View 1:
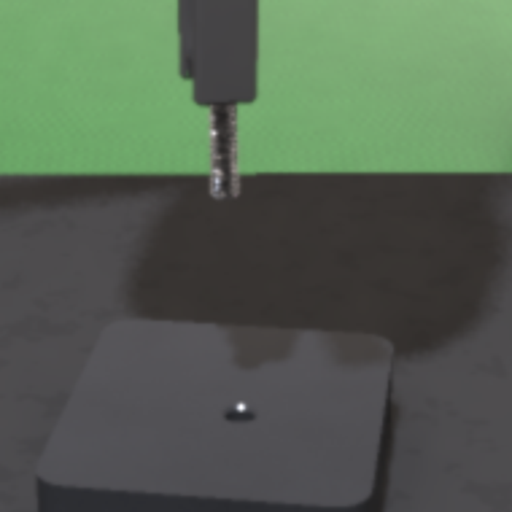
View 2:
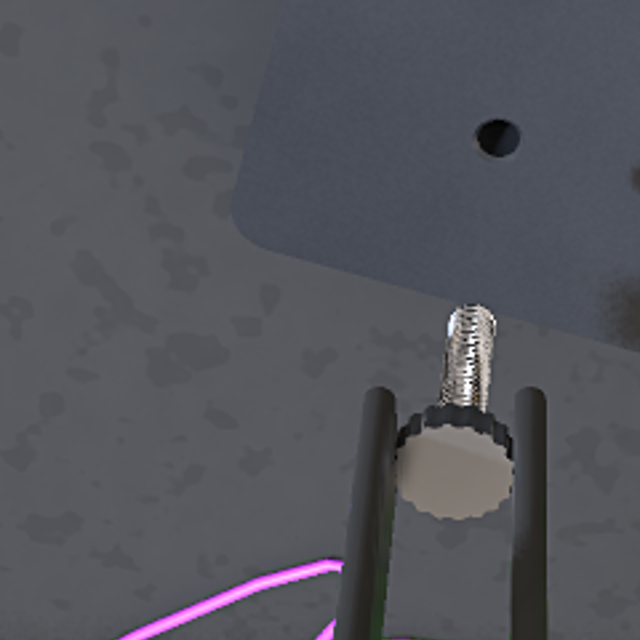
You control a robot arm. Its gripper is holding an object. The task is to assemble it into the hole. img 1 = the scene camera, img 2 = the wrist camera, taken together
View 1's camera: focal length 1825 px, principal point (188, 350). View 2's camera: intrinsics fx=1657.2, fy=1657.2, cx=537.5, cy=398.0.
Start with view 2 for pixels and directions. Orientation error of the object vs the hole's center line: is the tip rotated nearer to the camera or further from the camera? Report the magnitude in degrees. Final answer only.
further, 1.3°
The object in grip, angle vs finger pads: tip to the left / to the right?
right
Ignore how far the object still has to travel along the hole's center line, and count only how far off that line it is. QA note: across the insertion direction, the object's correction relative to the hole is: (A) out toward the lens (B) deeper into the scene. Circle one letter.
B
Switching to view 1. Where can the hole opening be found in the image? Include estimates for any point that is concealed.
(239, 413)
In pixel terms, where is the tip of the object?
(224, 194)
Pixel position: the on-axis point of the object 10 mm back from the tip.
(223, 140)
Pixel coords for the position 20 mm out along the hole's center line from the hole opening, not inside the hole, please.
(240, 316)
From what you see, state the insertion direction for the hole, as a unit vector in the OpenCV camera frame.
[0.01, 0.90, 0.44]
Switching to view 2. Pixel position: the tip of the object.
(472, 321)
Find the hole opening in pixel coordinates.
(498, 141)
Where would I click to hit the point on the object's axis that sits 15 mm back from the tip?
(461, 405)
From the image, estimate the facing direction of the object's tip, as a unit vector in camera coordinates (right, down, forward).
[0.04, -0.60, 0.80]
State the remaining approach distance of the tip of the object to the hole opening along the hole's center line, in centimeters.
4.5 cm
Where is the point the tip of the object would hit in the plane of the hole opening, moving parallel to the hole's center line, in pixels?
(483, 119)
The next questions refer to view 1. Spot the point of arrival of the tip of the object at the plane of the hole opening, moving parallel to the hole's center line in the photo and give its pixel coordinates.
(224, 419)
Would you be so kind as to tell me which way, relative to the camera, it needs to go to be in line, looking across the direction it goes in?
Away from the camera
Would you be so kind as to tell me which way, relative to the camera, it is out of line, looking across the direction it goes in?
Toward the camera
